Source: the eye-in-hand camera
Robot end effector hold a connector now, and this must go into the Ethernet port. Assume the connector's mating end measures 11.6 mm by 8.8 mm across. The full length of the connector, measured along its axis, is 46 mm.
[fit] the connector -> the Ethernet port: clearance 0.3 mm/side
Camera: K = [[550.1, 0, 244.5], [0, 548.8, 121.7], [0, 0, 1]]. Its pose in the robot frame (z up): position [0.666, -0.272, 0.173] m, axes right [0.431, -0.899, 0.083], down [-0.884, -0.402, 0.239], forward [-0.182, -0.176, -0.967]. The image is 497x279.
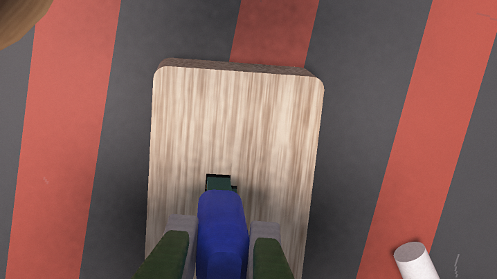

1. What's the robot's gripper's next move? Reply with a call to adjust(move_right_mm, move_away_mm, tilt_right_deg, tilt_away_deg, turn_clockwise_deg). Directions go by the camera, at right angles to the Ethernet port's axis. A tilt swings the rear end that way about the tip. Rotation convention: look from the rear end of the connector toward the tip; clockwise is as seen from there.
adjust(0.0, 0.0, 0, 0, 0)

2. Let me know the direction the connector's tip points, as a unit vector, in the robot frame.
[-0.01, 0.00, -1.00]

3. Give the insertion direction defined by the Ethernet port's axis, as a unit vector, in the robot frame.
[0.00, 0.00, -1.00]

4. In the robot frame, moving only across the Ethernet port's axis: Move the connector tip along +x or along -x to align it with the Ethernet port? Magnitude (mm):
0.0 mm
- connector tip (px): x=217, y=195
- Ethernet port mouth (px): x=216, y=193
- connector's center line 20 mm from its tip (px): x=219, y=223
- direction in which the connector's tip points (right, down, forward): [-0.08, -0.23, 0.97]
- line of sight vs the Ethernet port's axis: 21°
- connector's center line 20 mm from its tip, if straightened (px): x=219, y=224
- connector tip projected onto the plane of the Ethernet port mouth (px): x=217, y=193
